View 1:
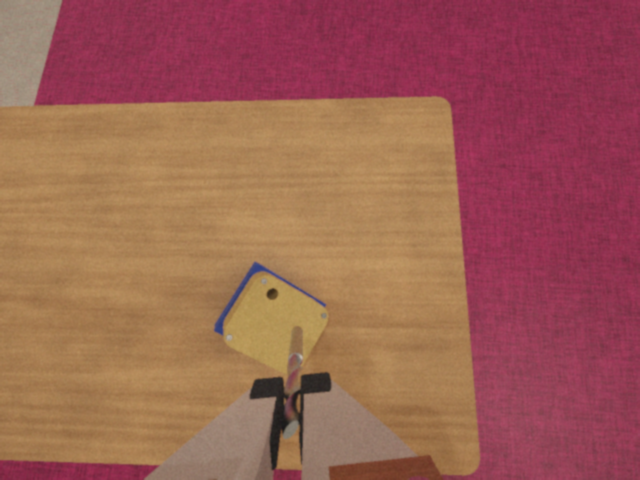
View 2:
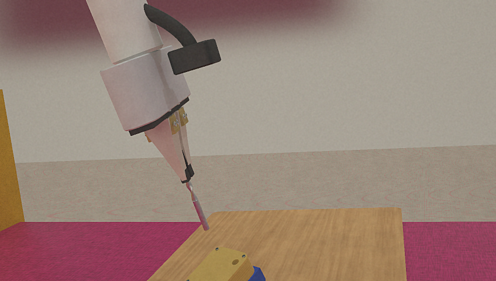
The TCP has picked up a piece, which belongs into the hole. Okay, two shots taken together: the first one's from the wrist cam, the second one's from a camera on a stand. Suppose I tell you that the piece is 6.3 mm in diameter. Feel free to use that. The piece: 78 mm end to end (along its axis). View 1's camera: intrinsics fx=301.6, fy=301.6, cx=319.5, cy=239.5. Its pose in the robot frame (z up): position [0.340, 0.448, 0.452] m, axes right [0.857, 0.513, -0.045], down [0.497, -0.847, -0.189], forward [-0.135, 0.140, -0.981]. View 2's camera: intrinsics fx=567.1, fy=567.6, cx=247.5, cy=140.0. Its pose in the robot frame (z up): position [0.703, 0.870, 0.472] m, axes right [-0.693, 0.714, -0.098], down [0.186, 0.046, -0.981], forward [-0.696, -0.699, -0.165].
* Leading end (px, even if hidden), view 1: (297, 331)
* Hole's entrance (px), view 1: (272, 294)
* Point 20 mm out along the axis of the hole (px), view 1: (277, 300)
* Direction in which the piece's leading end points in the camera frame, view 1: [-0.05, -0.05, 1.00]
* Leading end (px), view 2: (207, 229)
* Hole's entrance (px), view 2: (235, 262)
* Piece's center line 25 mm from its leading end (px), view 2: (198, 208)
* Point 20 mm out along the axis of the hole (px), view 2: (228, 248)
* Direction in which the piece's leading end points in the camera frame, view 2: [0.35, 0.92, 0.19]
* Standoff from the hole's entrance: 54 mm
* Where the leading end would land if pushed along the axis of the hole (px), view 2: (227, 266)
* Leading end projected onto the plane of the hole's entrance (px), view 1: (278, 306)

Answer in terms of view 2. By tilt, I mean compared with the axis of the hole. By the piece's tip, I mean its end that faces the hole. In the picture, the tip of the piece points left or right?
left

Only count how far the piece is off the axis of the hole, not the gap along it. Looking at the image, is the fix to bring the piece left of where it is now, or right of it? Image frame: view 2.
The fix is to bring it right.

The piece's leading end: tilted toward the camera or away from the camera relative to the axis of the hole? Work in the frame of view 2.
Toward

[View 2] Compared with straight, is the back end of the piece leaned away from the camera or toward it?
Away from the camera

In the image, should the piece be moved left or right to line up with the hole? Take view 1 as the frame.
Left

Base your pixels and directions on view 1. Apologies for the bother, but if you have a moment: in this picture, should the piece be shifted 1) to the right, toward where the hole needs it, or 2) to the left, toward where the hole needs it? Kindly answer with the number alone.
2
